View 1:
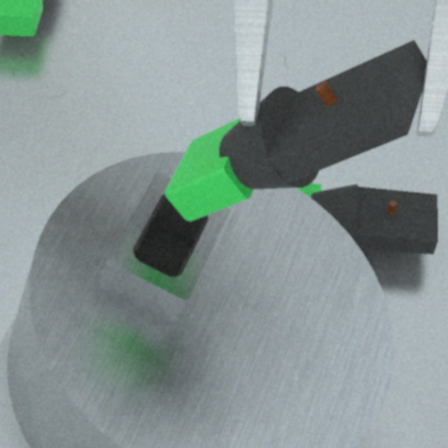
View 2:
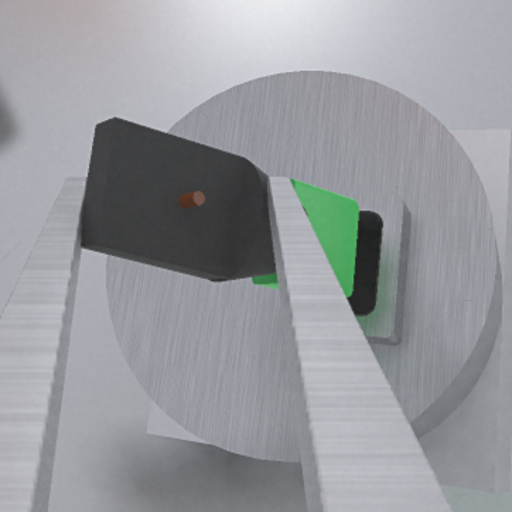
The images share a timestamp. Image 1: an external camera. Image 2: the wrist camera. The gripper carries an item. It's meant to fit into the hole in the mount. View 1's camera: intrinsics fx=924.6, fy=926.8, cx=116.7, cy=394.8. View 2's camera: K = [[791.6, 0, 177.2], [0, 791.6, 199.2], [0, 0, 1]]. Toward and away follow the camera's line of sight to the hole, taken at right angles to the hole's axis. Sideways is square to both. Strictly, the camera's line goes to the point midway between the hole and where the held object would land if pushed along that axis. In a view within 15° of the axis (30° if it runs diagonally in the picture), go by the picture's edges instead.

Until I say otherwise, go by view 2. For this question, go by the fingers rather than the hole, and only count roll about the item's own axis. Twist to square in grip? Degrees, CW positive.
-13°
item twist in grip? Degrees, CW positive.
+13°
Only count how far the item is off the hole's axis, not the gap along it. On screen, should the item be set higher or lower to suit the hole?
higher
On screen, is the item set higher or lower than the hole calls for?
lower
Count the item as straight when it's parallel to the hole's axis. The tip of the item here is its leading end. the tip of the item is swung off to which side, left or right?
right
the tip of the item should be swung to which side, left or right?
left
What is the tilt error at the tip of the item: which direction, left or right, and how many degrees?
Right, 31°
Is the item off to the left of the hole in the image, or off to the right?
It's off to the right.
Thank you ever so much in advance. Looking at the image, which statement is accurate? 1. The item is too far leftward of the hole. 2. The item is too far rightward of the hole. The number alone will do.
2
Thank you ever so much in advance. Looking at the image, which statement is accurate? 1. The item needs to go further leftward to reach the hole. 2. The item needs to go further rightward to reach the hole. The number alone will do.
1
